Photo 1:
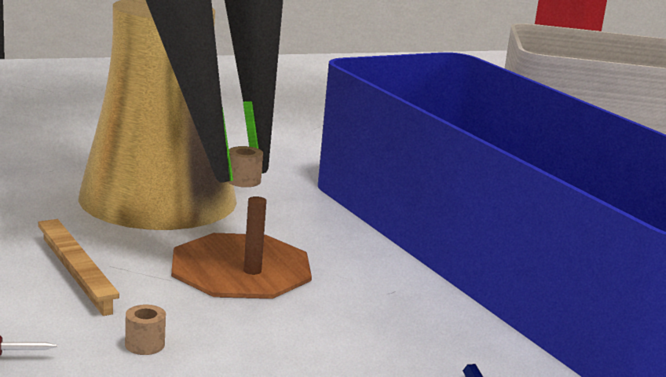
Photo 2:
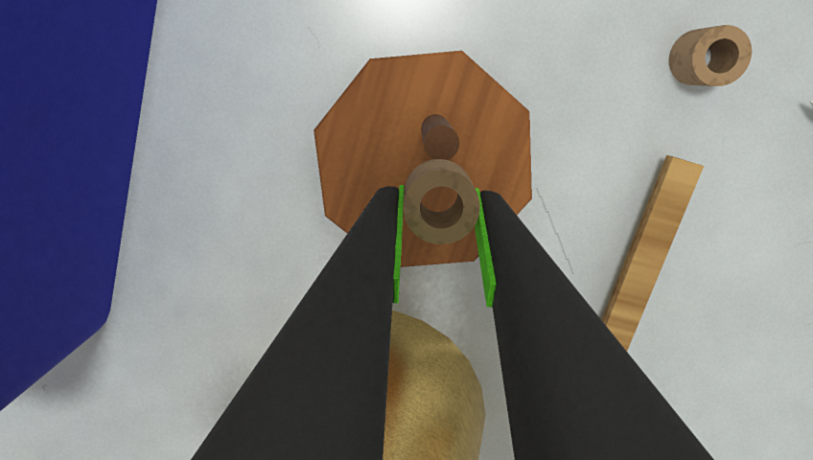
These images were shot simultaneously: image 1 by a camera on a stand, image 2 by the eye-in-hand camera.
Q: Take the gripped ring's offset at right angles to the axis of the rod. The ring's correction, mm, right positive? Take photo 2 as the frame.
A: 0.9 mm
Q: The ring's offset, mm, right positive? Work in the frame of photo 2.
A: -0.9 mm
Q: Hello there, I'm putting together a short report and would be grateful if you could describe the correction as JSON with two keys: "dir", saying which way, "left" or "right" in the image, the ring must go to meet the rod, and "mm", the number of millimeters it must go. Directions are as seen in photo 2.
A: {"dir": "right", "mm": 0.9}
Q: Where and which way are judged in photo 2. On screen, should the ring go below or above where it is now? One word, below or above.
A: above
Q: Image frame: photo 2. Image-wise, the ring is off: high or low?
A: Low
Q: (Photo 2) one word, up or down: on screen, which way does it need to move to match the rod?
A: up
